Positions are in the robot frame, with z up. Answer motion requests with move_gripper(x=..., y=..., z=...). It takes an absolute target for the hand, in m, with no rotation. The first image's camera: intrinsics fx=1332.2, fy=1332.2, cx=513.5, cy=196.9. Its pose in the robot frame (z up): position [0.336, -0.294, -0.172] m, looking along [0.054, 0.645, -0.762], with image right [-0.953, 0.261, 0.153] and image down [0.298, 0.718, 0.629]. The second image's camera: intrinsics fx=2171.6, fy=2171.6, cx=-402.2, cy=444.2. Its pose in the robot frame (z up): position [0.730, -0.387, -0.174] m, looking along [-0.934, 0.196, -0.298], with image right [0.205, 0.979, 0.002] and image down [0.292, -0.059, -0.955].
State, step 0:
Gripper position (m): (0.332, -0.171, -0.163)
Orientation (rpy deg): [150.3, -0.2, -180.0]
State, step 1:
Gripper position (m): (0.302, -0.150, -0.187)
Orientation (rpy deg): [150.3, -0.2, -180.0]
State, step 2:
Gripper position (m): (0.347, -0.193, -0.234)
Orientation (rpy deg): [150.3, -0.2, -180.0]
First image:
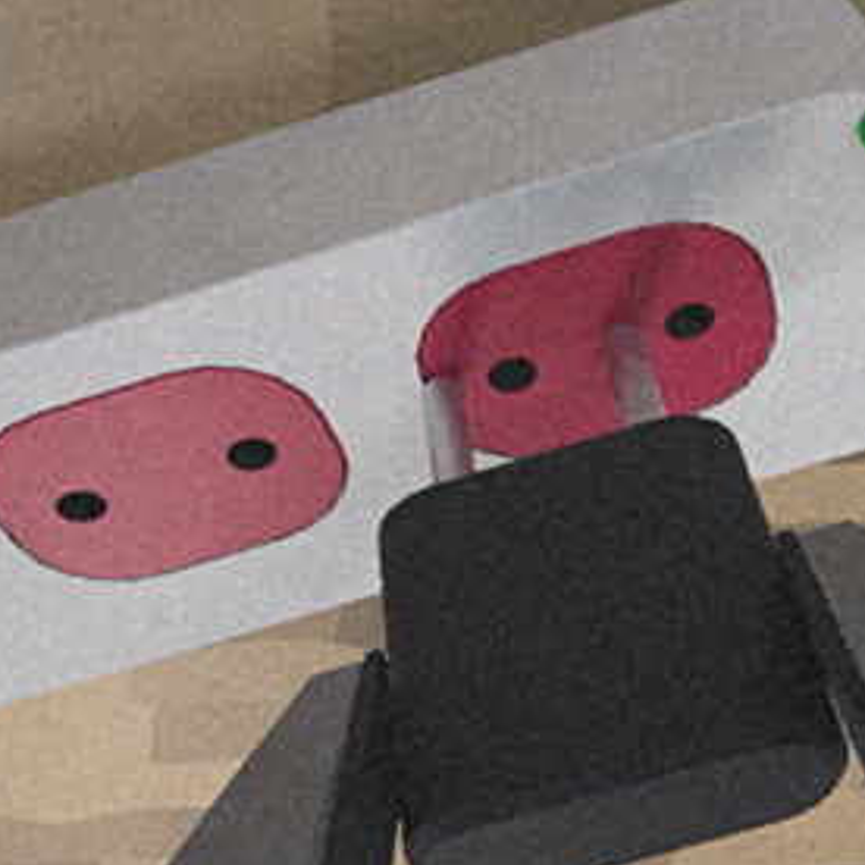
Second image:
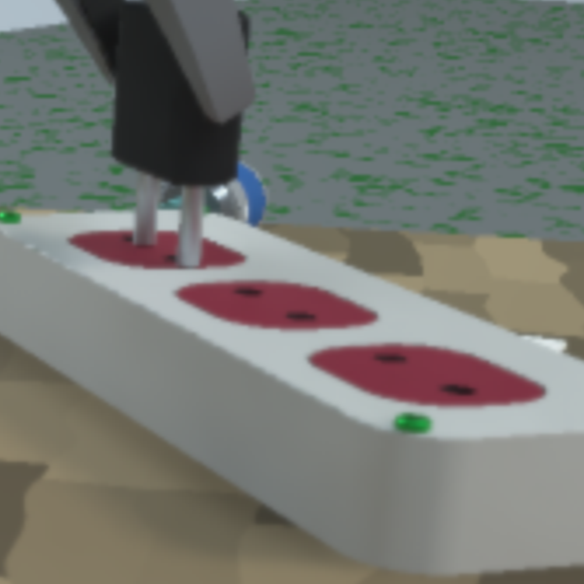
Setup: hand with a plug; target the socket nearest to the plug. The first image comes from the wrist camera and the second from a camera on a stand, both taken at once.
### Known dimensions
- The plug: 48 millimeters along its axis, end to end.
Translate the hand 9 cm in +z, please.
move_gripper(x=0.347, y=-0.193, z=-0.144)
